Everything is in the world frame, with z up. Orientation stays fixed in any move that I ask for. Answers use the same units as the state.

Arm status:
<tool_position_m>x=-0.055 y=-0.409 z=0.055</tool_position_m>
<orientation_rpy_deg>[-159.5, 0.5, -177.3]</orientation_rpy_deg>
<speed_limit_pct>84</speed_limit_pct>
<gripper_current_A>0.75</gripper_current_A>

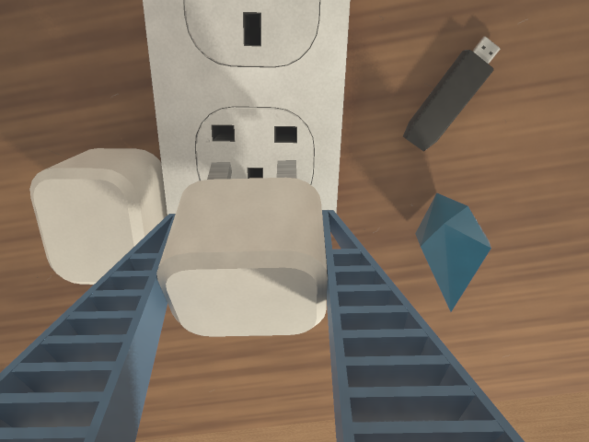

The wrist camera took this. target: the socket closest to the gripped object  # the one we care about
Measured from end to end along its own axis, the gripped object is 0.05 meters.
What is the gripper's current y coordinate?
-0.409 m

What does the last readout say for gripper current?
0.75 A
